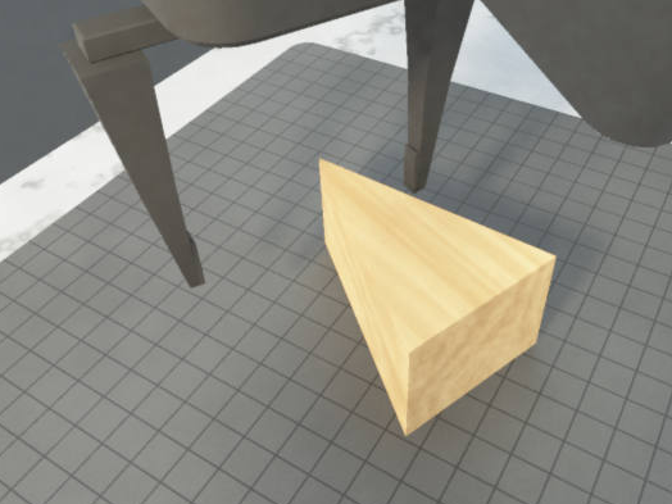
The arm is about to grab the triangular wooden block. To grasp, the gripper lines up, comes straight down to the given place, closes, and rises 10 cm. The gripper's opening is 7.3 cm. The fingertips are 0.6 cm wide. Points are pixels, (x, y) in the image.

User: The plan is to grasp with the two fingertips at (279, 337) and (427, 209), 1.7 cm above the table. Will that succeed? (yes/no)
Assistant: yes
